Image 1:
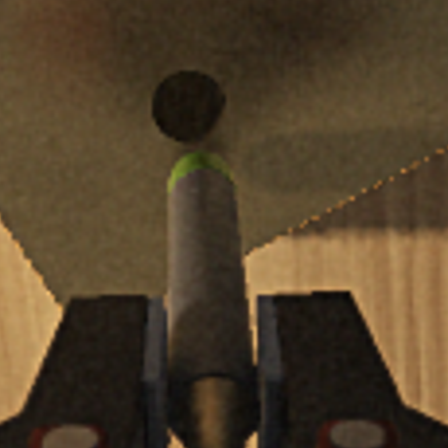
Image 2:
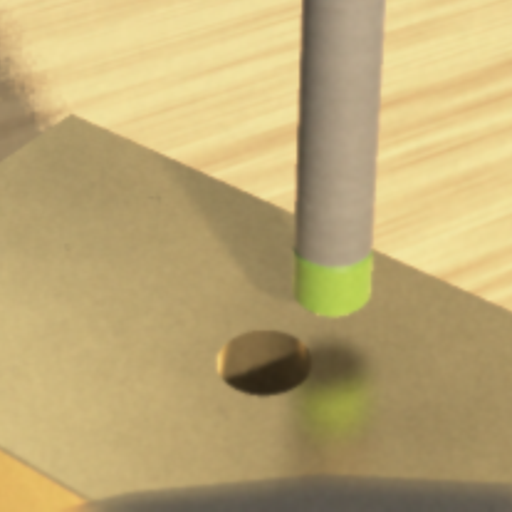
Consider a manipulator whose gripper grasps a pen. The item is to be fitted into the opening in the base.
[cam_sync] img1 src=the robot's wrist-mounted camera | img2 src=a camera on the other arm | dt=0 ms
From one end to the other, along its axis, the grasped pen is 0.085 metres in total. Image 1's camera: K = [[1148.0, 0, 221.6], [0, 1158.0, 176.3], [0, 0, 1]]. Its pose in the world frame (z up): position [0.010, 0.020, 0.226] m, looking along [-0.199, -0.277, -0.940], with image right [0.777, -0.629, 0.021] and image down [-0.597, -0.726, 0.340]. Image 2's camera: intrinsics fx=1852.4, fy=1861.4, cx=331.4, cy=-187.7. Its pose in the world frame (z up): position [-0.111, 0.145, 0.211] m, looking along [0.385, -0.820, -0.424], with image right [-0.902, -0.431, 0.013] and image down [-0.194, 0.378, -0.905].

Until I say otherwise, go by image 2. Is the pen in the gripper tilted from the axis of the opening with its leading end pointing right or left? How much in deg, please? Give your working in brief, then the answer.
Leading end at (331, 296)
30 mm back along its center line: (339, 99)
If it were straight, that would be at (334, 103)
The difference has a component of 5.5 px right
At about 8.03 px/mm, that's 5.5 / 8.03 = 0.7 mm
Its rear end leans asin(0.7 / 30) = 1° that way, so its leading end points left
=> left, 1°
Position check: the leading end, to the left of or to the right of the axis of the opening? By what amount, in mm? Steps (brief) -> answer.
Leading end at (331, 296), opening at (264, 362)
Gap along the axis ≈ 5.6 mm
Pushed straight in, it lands at (330, 329)
Its miss has a component of 65.6 px right
Scale that way ≈ 7.64 px/mm
Offset = 65.6 / 7.64 = 8.6 mm
=> right, 8.6 mm
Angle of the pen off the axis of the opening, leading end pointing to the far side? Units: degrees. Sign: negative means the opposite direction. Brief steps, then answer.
If it were straight, the pen would be seen about 50° from end-on
It's seen about 52° from end-on
Its rear end leans 52 - 50 = 2° to the far side, so its leading end points to the near side
=> -2
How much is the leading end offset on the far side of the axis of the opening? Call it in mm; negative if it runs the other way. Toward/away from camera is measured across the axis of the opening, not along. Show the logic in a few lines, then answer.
Image 2: leading end at (331, 296), opening at (264, 362)
Image 1: leading end at (202, 179), opening at (188, 107)
Let g be the gap along the axis, d the offset away from image 2's camera, and s the offset to the right in image 2
s ≈ 8.6 mm
In image 2 it looks 8.2 mm out along the axis: 0.75 g + 0.66 d - 0.02 s = 8.2
In image 1 it looks 2.4 mm across the axis (right is positive): 0.92 d - 0.39 s = 2.4
Solving: g = 5.7 mm, d = 6.3 mm
=> +6.3
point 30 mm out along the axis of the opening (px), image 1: (187, 169)
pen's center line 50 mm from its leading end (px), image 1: (209, 333)
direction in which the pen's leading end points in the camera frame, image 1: [-0.04, -0.37, 0.93]
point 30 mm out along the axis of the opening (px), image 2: (264, 170)
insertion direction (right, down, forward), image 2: [-0.01, 0.91, 0.42]
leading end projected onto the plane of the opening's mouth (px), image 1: (201, 167)
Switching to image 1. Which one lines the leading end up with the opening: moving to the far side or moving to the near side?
near side
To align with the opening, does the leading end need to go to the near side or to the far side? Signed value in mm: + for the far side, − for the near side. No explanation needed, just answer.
-10.4
